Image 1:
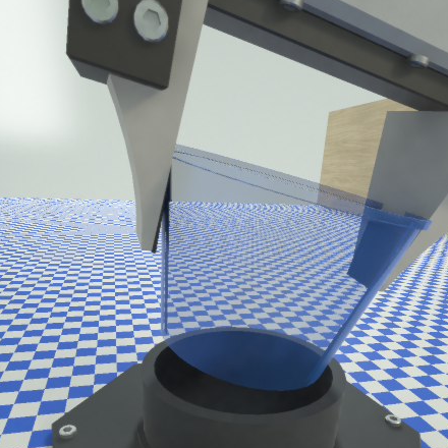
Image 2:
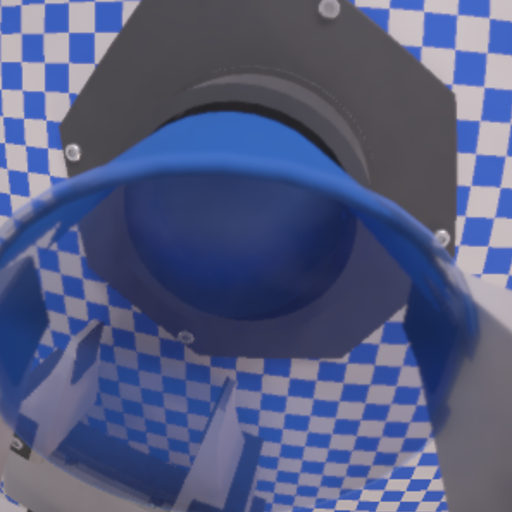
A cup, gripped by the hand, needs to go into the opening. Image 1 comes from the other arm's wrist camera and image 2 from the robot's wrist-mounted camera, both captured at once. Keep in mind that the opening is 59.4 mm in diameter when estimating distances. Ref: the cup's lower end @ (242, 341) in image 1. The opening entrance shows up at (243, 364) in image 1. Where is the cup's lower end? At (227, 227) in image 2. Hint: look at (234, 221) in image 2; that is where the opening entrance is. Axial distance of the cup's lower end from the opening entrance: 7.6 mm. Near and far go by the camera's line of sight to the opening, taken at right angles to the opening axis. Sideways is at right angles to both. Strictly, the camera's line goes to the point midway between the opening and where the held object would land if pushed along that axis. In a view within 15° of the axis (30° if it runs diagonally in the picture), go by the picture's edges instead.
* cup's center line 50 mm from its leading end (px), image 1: (291, 185)
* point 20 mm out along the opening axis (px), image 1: (246, 308)
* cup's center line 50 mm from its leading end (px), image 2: (215, 399)
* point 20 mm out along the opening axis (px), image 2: (214, 258)
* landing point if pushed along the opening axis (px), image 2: (234, 215)
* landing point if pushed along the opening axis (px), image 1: (241, 362)

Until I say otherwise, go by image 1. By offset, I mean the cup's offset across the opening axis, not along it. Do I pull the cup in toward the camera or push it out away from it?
Pull it in toward the camera, 2 mm.

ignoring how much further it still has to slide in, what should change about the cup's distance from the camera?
make it closer

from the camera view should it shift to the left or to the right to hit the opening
to the right

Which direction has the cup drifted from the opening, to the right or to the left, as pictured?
It has drifted to the left.

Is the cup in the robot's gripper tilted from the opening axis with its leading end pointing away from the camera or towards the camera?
away
